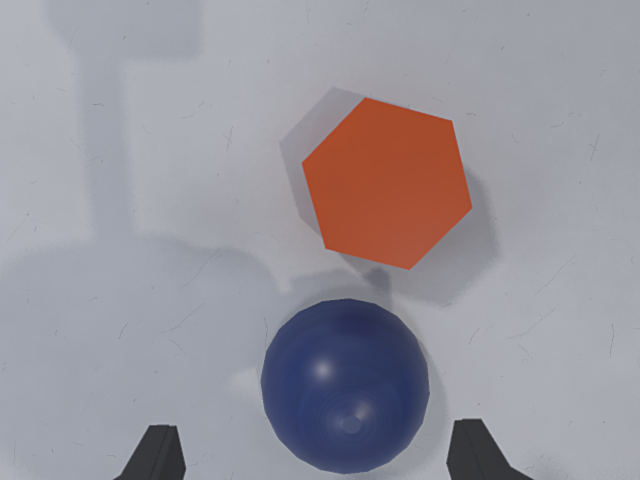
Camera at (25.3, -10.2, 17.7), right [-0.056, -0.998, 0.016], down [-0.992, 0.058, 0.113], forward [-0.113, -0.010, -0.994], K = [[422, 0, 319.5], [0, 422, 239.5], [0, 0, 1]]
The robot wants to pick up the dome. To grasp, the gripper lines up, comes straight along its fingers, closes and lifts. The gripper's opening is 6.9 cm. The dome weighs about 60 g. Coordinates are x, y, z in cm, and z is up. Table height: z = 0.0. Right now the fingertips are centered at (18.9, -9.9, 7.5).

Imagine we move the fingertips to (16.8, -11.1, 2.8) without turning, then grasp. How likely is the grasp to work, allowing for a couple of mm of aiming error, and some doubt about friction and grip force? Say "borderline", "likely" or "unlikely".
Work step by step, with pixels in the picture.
Open fingertips: (259, 422) and (443, 418)
Their height above the table: 2.8 cm
Way in: clear.
The fingers overlap it by 0.9 cm from their tips.
They meet a corner or a slope.
That's too steep for friction to hold.
Answer: unlikely
